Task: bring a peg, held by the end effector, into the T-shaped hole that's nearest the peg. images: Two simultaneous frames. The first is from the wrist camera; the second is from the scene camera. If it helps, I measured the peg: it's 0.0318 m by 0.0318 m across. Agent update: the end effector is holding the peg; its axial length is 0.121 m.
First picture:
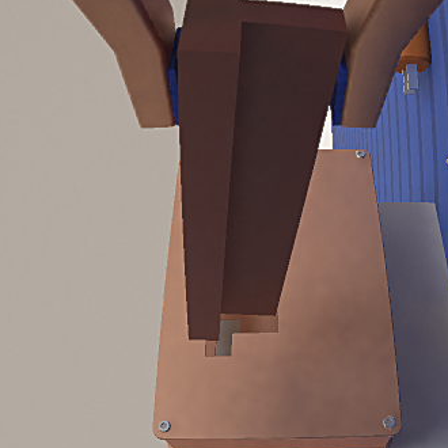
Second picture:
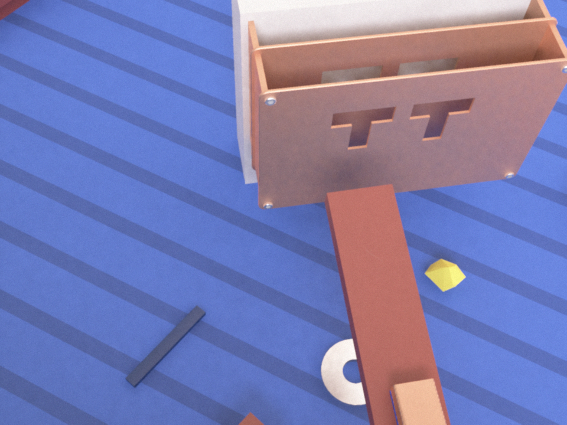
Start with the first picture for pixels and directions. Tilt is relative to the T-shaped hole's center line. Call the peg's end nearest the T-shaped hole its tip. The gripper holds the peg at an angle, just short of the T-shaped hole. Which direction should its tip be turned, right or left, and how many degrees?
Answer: Right, 9 degrees
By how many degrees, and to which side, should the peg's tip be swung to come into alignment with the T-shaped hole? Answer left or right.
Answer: 9 degrees, right
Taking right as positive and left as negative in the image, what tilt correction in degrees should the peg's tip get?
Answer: 9°
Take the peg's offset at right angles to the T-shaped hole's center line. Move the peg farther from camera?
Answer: Yes
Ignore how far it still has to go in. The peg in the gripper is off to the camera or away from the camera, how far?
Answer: To the camera, 12 mm.
